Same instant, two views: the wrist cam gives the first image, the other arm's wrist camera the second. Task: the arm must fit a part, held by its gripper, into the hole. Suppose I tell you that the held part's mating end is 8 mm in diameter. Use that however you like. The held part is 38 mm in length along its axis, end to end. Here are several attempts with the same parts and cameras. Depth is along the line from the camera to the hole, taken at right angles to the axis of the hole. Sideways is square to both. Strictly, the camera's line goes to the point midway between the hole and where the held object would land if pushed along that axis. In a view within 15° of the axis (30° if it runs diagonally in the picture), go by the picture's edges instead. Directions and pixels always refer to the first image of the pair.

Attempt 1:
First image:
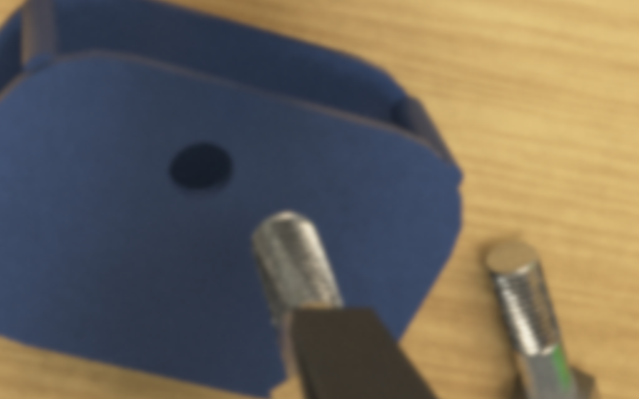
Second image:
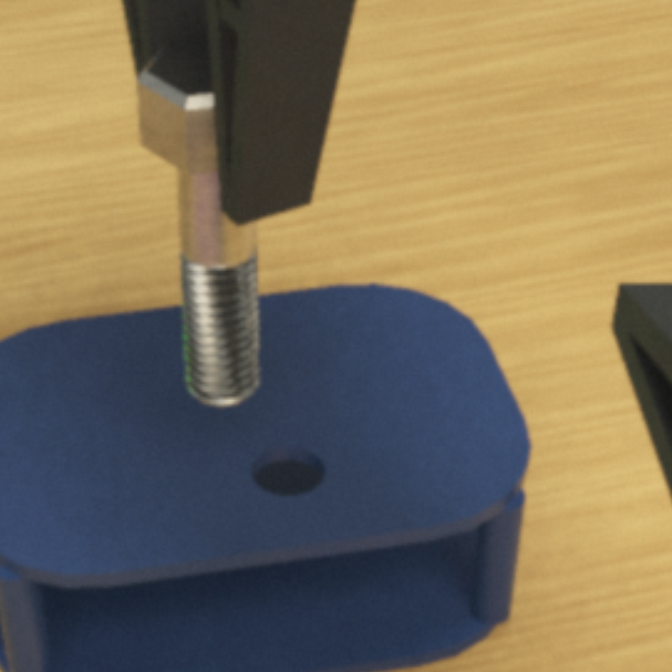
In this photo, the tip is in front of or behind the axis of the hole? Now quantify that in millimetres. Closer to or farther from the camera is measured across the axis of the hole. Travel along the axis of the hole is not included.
Behind, 2.7 mm
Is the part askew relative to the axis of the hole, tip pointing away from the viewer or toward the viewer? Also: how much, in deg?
0 degrees
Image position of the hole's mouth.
(201, 170)
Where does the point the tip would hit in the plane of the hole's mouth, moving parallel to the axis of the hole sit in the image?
(261, 171)
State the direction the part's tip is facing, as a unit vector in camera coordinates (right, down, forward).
[-0.01, -0.55, 0.83]

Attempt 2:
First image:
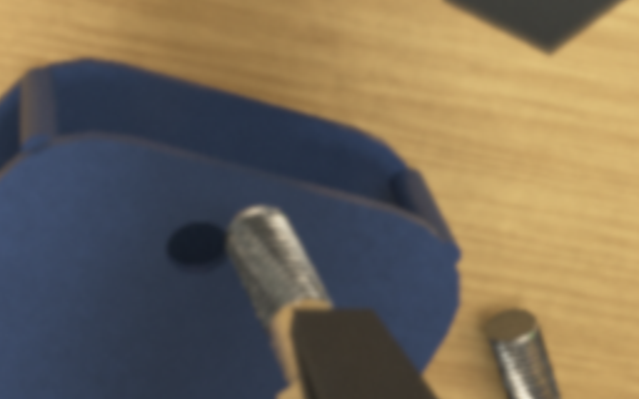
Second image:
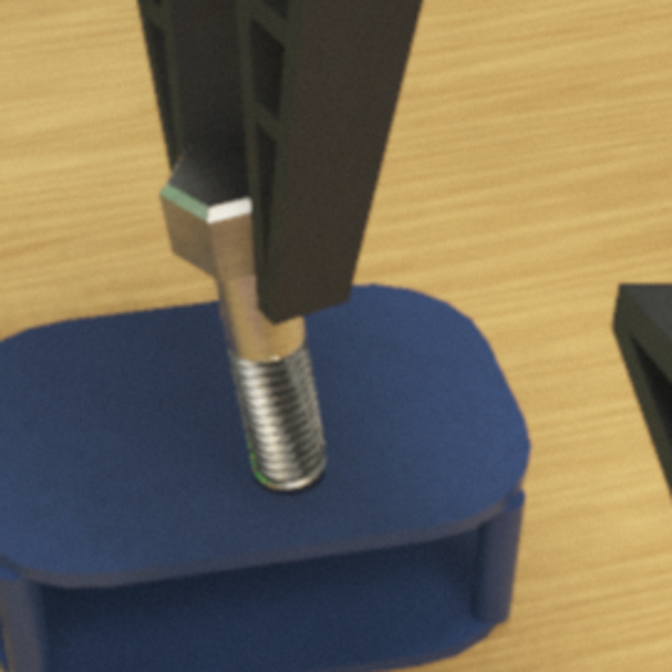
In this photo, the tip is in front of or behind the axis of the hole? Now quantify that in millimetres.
In front, 7.8 mm
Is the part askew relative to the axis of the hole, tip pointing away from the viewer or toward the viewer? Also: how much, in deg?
Toward, 4 degrees
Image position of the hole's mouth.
(198, 248)
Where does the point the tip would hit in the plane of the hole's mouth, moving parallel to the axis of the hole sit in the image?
(243, 186)
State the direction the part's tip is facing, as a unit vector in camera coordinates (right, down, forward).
[-0.14, -0.58, 0.81]

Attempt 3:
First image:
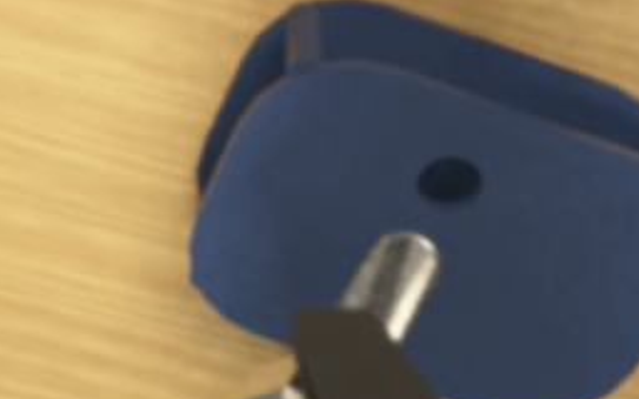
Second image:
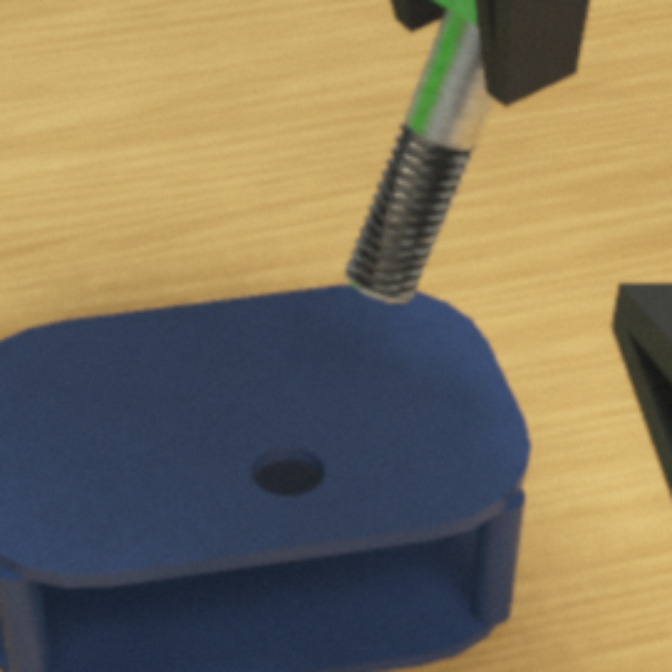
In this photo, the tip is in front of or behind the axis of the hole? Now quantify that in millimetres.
In front, 6.7 mm
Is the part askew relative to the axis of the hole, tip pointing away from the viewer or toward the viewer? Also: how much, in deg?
Away, 7 degrees
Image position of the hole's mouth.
(449, 184)
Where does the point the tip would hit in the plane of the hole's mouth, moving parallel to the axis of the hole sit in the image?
(391, 150)
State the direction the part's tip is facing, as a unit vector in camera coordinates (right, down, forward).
[0.52, -0.47, 0.71]

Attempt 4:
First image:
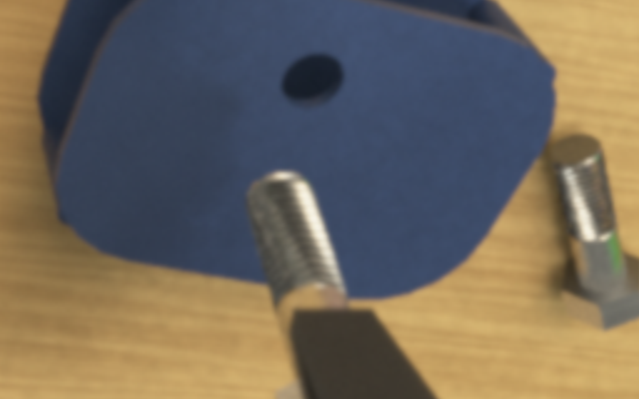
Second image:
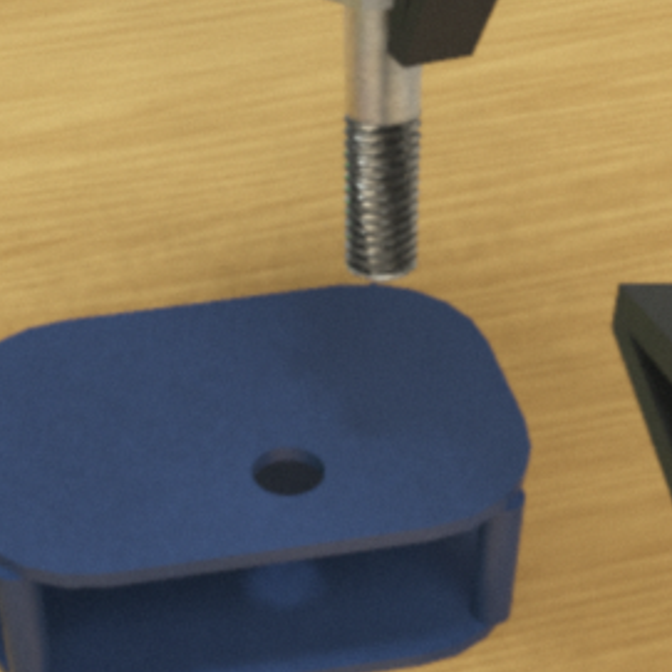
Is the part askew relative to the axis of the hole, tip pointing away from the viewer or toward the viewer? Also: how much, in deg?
Toward, 5 degrees
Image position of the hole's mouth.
(312, 81)
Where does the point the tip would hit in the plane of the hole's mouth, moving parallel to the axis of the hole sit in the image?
(228, 87)
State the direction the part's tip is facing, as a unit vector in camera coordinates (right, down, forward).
[-0.06, -0.70, 0.71]

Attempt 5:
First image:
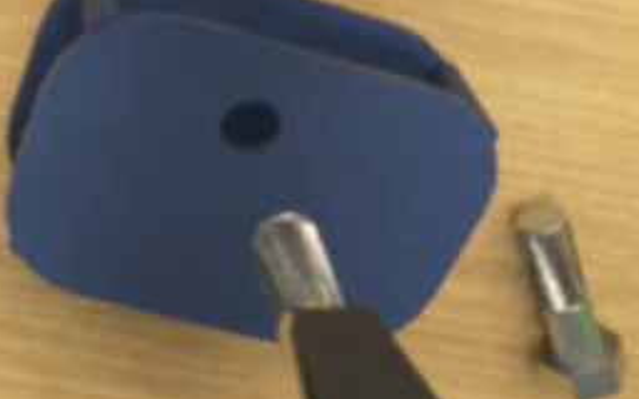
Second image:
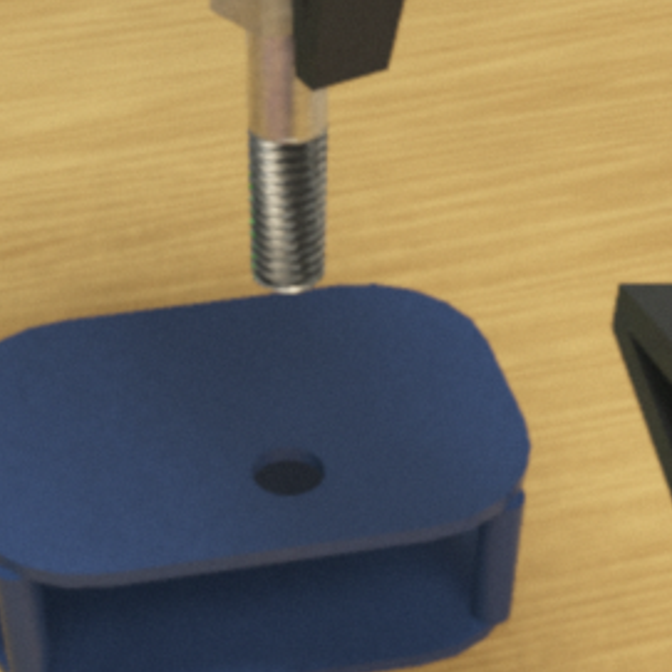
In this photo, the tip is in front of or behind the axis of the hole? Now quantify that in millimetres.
0.0 mm
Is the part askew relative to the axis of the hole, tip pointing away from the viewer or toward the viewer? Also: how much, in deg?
0 degrees
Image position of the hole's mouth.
(250, 127)
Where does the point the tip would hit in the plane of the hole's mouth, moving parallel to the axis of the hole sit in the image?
(250, 127)
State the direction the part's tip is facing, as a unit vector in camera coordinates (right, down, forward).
[0.00, -0.55, 0.83]
